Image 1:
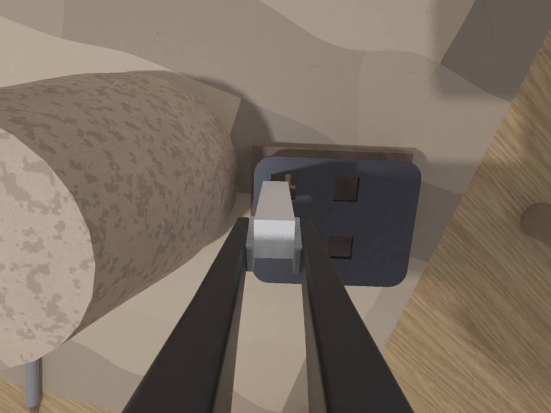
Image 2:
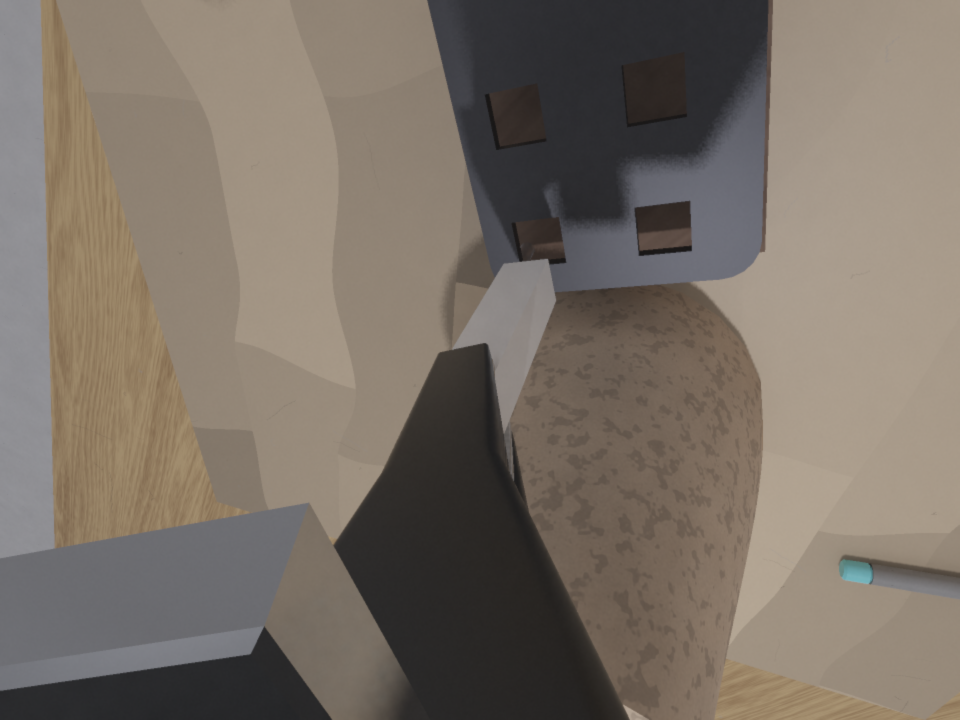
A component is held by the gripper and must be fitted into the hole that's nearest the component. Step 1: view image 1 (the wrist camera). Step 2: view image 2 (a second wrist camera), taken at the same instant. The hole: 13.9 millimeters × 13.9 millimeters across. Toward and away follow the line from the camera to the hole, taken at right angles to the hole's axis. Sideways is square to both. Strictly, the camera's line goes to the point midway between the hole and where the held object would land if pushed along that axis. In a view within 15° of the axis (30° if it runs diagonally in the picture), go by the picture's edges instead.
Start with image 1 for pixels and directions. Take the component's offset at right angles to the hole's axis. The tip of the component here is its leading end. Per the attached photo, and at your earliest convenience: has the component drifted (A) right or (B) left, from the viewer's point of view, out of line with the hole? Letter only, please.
B
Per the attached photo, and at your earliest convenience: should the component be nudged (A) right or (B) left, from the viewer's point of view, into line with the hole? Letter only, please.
A
